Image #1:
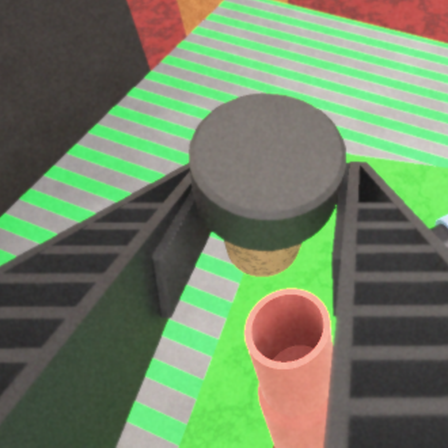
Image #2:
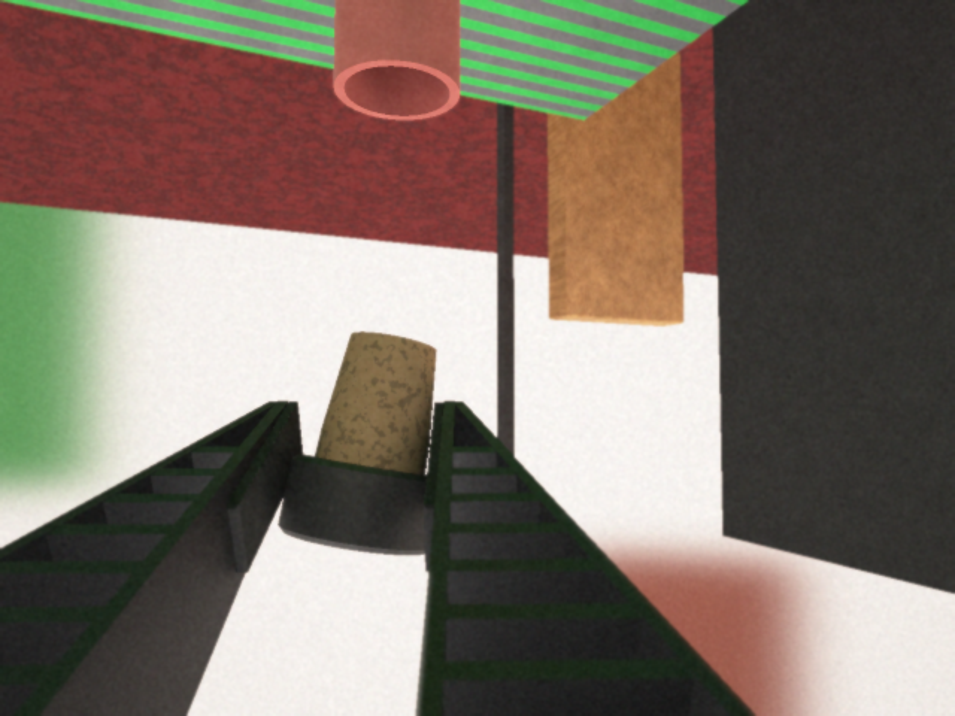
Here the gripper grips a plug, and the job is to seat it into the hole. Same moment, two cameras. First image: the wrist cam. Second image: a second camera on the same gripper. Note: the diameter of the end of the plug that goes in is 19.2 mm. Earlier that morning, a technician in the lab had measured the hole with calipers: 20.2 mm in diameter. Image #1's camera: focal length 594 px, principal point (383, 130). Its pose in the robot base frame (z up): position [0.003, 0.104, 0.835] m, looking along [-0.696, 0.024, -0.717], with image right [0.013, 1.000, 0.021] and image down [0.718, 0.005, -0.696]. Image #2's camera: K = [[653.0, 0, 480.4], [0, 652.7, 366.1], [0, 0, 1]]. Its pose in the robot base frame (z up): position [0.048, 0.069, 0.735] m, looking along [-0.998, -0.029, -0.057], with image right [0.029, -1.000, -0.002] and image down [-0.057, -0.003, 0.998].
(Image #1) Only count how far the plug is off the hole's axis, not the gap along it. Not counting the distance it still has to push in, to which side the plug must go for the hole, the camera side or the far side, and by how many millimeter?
To the far side, 4.1 mm.
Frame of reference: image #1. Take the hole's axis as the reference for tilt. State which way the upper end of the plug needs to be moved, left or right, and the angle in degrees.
Left, 7.4 degrees
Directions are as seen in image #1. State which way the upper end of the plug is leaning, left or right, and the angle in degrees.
Right, 7.4 degrees
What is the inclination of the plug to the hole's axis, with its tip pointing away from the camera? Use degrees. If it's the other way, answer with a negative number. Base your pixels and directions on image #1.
8.4
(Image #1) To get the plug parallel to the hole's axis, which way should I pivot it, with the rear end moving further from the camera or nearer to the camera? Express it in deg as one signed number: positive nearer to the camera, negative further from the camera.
-8.4
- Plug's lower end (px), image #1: (263, 243)
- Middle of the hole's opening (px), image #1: (287, 326)
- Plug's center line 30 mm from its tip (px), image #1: (268, 165)
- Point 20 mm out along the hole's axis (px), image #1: (280, 291)
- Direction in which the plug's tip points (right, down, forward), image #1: [-0.19, 0.61, 0.77]
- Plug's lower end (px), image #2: (394, 343)
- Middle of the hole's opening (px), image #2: (397, 93)
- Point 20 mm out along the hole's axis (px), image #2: (396, 195)
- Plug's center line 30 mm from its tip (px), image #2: (362, 509)
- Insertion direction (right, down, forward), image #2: [0.00, -1.00, 0.06]
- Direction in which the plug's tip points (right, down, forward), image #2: [0.16, -0.97, 0.16]
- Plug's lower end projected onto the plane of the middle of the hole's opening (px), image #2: (396, 82)
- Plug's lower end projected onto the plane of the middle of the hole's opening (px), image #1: (285, 341)
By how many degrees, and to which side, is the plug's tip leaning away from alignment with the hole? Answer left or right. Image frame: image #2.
10.1 degrees, right
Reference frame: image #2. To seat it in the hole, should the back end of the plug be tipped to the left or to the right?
right
